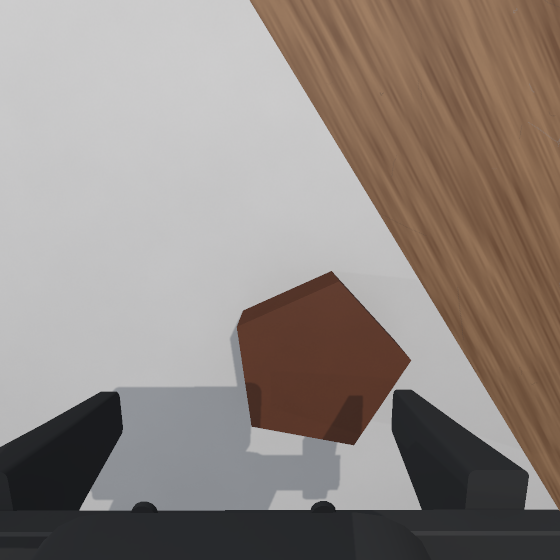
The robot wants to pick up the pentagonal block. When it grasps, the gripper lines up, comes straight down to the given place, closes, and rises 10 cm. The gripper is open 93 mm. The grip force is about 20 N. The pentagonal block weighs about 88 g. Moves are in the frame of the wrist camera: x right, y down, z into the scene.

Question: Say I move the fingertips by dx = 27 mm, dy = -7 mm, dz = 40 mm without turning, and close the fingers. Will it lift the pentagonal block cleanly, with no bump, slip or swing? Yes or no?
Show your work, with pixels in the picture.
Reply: Open fingertips: (219, 364) and (426, 362)
Their height above the table: 20 mm
Way in: clear.
The fingers overlap it by 5 mm from their tips.
Width at the pads: 73 mm
Once gripped, the pads press on it head-on.
Weight: about 88 g
Center of mass: (315, 358), 4 mm horizontally from the middle of where it's gripped
The pads can hold that.
Answer: Yes

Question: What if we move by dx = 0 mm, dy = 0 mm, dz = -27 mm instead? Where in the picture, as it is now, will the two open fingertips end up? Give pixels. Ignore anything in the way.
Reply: (77, 448) and (423, 446)
